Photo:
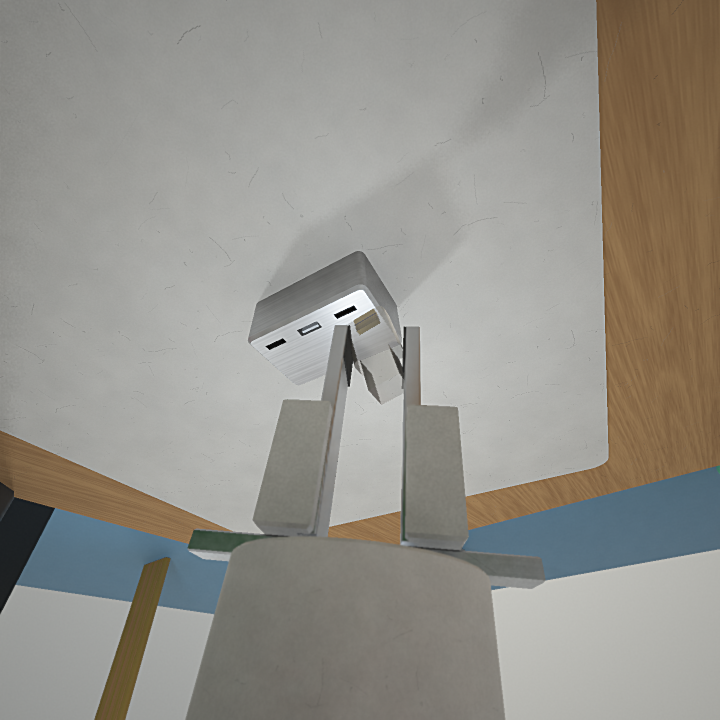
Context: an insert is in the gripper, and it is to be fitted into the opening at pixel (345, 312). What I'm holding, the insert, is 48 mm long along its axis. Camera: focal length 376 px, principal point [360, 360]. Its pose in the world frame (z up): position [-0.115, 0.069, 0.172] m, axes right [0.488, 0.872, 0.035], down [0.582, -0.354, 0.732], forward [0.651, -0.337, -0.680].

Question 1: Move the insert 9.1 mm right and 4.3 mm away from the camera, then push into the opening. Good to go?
Not yet. That move goes the wrong way. Swing the insert's rear end 9 degrees left and 5 degrees away from the camera, pivoting on its tip. Shift the insert 9.1 mm left and 4.3 mm away from the camera. Then guide it straight in.
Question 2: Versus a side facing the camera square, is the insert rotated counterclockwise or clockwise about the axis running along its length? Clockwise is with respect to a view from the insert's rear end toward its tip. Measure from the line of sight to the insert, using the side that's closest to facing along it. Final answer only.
counterclockwise
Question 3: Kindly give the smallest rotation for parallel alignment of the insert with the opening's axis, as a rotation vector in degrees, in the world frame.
[10, 0, 0]
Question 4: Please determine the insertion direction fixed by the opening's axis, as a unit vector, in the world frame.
[0.00, 0.00, -1.00]
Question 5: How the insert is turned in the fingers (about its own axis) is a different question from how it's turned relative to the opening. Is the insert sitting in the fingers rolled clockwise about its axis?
no
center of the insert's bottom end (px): [364, 316]
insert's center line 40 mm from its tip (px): [385, 375]
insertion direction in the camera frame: [-0.03, -0.73, 0.68]
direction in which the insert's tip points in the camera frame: [-0.19, -0.66, 0.73]
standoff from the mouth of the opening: 8.5 mm
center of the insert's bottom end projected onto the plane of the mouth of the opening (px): [364, 304]
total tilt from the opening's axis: 10 degrees
